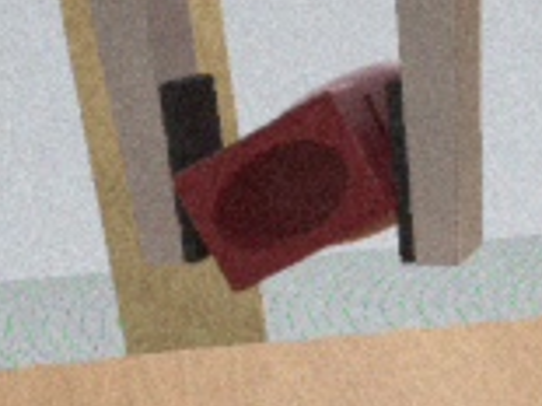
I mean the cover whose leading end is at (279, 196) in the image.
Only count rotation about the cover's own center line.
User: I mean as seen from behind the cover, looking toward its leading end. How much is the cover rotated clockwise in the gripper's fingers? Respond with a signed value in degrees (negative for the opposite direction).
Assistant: 24
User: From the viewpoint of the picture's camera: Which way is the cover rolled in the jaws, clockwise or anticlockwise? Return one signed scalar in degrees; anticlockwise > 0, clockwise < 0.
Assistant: 24
